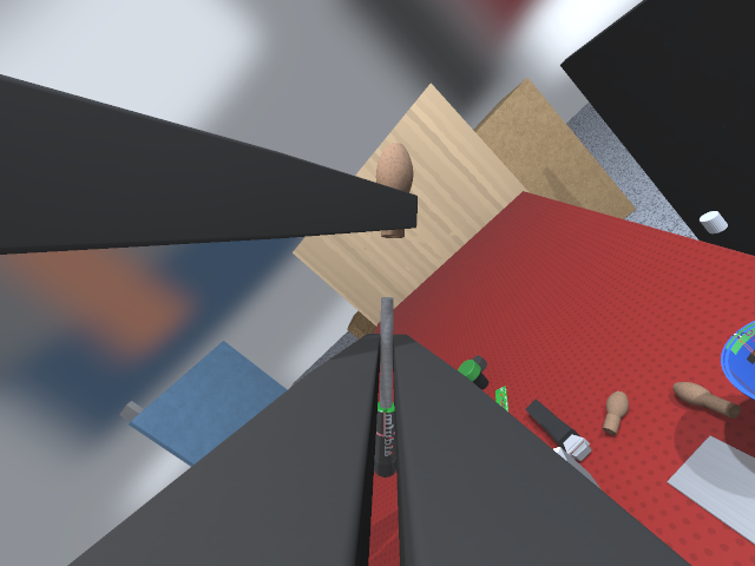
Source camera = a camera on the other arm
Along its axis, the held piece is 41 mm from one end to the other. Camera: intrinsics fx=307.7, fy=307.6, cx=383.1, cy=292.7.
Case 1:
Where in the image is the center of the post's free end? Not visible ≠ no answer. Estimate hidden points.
[387, 298]

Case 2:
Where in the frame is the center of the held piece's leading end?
[392, 236]

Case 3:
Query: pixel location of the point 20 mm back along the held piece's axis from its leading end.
[394, 193]

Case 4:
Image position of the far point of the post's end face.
[387, 297]

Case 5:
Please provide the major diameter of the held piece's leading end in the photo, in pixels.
24

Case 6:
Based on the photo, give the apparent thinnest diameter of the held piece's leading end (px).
3

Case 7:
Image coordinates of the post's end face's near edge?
[387, 299]

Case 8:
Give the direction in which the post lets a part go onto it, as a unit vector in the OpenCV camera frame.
[-0.01, 0.99, 0.16]

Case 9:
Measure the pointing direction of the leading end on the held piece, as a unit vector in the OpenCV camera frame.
[-0.03, 1.00, 0.04]

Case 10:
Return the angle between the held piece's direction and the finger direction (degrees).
94.7

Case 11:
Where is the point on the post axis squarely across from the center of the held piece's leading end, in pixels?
[388, 236]

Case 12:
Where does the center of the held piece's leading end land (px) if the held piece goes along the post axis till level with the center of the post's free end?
[391, 298]

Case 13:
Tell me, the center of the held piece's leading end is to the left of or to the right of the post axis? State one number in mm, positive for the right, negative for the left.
2

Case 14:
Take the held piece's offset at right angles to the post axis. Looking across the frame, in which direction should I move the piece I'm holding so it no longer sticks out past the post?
To the left.

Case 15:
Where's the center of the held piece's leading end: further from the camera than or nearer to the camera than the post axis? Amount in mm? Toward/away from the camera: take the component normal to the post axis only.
Unclear from this view: somewhere between 3 mm nearer and 10 mm further. A closer look or another angle would help.

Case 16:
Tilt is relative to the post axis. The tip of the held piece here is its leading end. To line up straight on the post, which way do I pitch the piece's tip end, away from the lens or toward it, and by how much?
Away from the lens, 7.1°
